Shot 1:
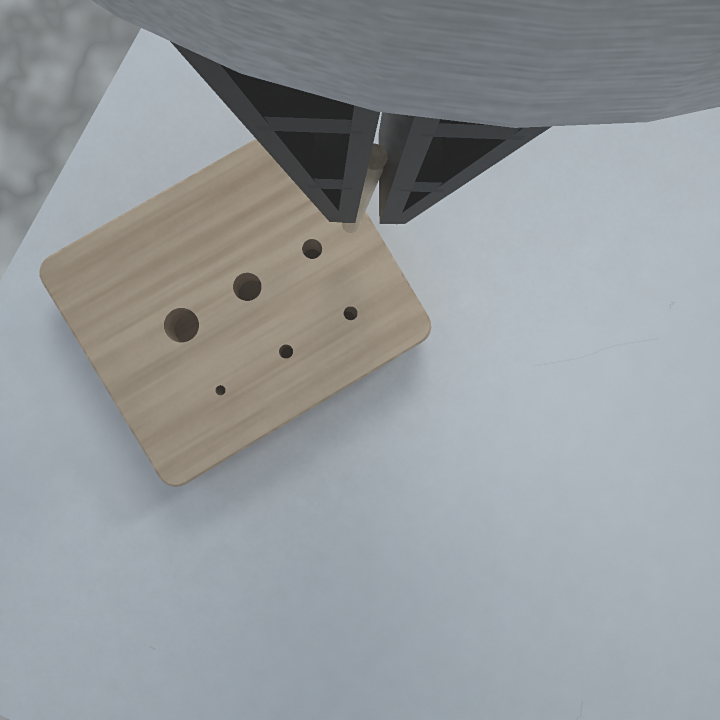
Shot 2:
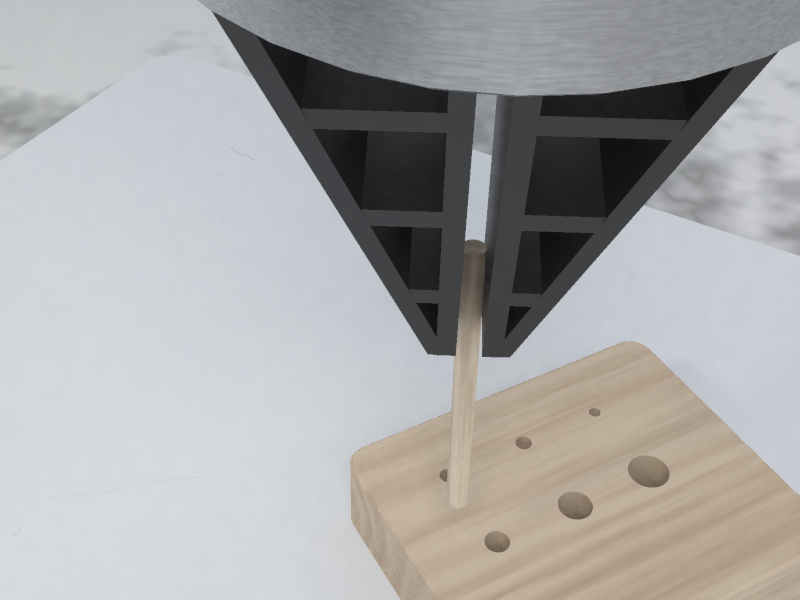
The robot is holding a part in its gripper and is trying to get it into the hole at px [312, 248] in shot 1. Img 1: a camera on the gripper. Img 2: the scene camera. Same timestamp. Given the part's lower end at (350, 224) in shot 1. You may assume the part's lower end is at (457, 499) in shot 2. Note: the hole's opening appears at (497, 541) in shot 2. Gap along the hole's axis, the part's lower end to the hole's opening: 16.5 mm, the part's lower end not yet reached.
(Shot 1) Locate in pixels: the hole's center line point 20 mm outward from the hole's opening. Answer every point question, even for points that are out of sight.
(312, 233)
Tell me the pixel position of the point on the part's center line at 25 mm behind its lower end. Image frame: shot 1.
(358, 202)
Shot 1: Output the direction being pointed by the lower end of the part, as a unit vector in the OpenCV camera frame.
[-0.08, -0.01, 1.00]
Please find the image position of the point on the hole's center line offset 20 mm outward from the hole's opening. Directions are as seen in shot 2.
(505, 477)
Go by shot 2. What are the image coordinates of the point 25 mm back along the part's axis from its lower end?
(463, 404)
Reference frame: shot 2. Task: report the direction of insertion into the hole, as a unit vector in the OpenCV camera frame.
[-0.02, 0.74, 0.67]
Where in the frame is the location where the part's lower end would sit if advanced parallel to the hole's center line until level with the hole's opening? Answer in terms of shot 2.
(452, 552)
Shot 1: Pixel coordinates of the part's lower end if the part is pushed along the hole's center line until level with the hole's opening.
(347, 238)
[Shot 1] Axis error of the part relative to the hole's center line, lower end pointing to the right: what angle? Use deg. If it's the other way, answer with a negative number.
-1
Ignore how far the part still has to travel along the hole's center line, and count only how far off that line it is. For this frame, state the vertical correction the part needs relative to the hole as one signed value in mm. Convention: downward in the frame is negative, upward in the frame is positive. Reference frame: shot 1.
-3 mm
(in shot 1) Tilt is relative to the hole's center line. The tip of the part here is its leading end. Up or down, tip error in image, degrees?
Up 2°
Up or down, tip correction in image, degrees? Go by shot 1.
Down 2°
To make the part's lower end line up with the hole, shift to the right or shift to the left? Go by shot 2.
right
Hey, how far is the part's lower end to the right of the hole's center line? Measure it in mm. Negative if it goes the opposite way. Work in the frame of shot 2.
-9
